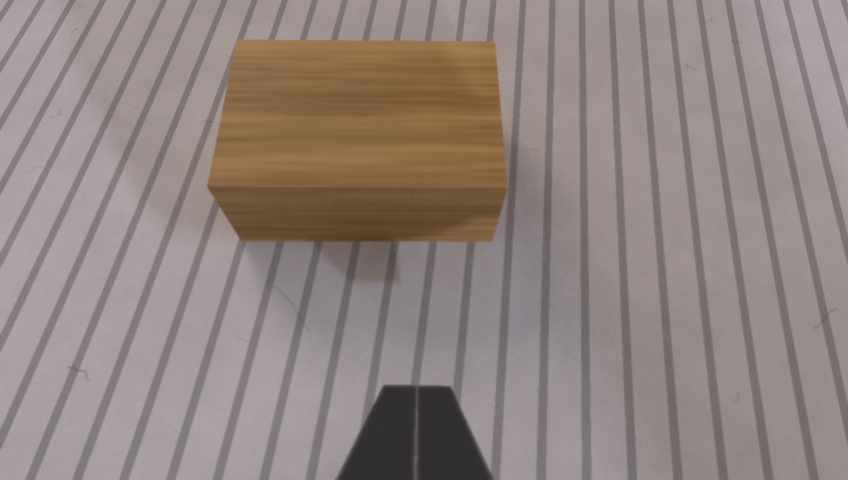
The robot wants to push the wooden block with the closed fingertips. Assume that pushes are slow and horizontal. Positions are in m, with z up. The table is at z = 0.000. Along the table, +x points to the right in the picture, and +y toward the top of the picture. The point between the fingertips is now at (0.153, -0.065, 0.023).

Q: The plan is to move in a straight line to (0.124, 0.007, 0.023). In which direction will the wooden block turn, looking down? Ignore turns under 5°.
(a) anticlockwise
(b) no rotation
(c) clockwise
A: c
